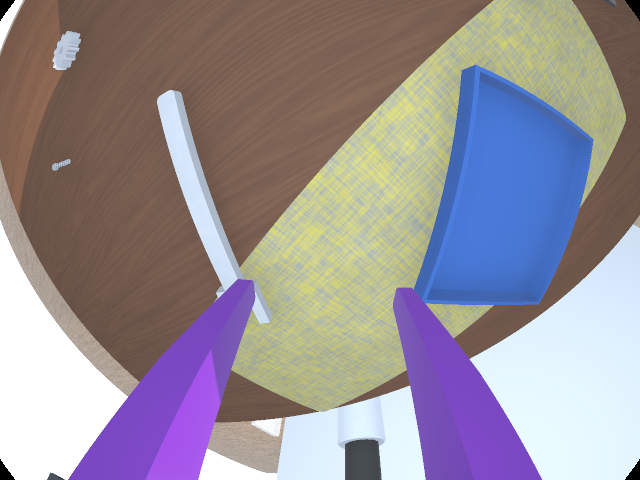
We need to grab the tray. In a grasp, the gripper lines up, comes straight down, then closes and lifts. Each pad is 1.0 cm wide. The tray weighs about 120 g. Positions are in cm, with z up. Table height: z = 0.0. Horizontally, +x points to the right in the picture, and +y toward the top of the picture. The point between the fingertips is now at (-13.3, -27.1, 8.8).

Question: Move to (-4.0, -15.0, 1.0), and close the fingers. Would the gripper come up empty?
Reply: Yes

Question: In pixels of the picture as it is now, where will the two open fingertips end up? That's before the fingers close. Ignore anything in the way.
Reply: (424, 59) and (495, 81)

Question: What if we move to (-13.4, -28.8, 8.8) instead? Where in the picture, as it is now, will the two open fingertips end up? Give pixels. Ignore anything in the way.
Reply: (257, 317) and (385, 324)

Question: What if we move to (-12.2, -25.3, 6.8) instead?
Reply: (285, 232) and (413, 238)

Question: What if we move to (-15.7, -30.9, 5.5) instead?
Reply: (241, 305) and (334, 312)

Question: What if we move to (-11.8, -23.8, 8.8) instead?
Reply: (283, 216) and (442, 224)
